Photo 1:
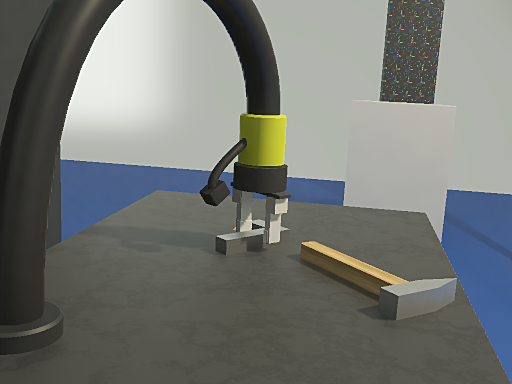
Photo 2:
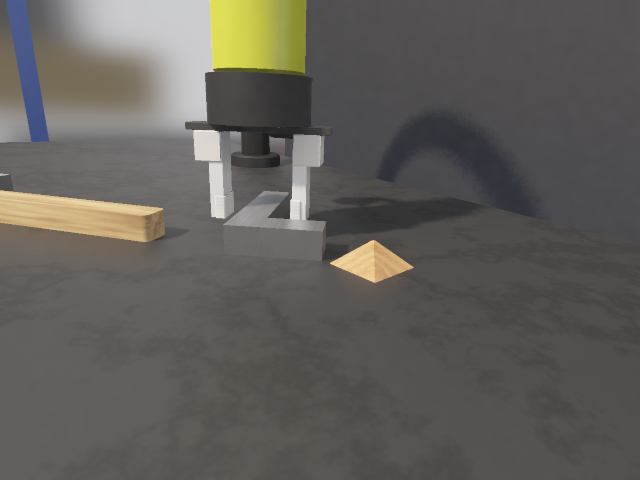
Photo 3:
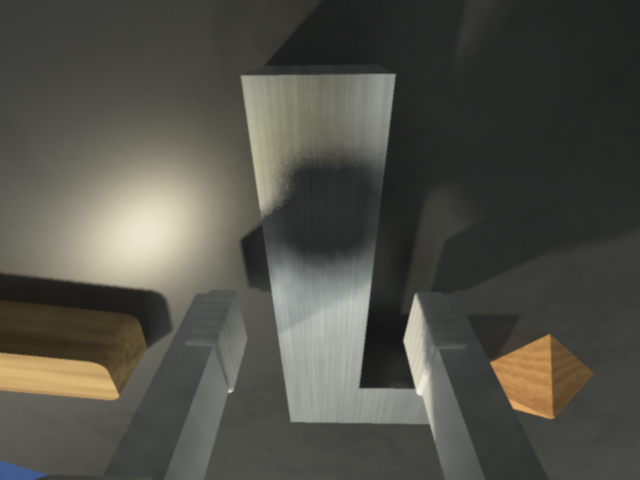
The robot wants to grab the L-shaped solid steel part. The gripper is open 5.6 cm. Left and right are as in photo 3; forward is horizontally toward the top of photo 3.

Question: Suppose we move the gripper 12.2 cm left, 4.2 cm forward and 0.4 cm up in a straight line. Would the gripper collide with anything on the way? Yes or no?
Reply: Yes
